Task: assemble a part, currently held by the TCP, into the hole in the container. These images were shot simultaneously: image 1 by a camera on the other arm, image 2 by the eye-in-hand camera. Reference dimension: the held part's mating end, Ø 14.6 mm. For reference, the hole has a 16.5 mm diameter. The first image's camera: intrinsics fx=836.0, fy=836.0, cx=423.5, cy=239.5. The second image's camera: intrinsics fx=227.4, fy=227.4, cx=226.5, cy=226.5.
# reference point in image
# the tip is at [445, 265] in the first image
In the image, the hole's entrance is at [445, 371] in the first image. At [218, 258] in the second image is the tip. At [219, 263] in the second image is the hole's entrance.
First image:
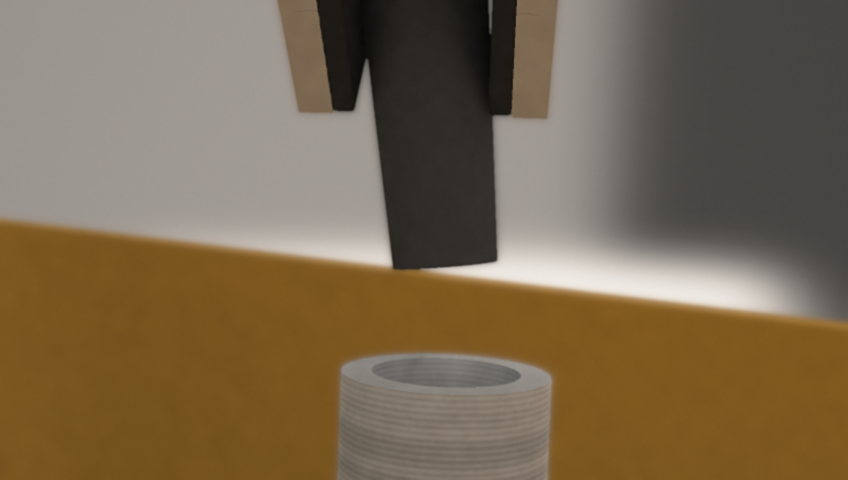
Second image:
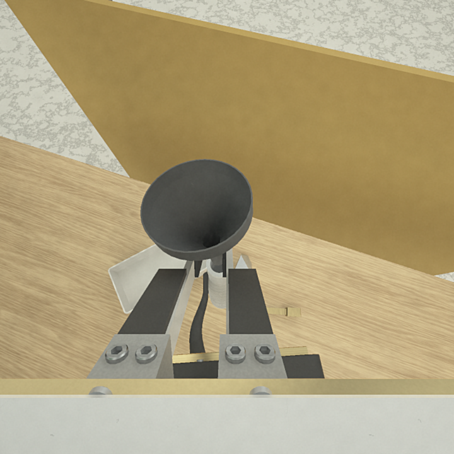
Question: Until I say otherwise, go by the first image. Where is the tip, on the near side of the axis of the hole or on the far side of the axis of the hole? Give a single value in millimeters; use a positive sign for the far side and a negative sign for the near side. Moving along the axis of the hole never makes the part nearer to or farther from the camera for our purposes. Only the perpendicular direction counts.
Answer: 0
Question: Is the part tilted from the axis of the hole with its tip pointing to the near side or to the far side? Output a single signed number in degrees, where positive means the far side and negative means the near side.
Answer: -1
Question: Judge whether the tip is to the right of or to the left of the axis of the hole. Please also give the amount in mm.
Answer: 1 mm left
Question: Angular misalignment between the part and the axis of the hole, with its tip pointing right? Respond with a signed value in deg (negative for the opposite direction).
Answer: 7
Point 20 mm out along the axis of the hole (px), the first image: [452, 190]
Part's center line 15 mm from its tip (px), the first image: [434, 128]
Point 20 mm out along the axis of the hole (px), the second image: [218, 254]
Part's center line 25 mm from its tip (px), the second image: [213, 245]
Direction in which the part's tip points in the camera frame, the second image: [0.11, 0.49, 0.86]
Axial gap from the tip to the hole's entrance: 12 mm
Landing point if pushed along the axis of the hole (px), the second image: [218, 263]
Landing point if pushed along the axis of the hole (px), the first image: [441, 371]
